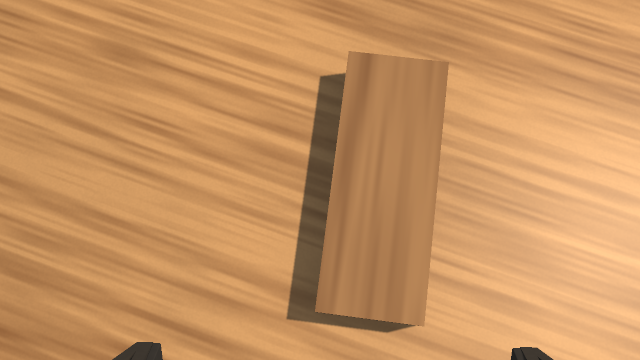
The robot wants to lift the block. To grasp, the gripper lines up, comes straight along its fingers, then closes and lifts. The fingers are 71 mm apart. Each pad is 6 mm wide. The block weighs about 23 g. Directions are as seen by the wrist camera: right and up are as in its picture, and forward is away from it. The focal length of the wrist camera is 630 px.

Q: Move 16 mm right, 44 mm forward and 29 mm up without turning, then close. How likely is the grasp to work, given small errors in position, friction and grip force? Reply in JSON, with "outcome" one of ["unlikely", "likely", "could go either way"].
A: {"outcome": "could go either way"}
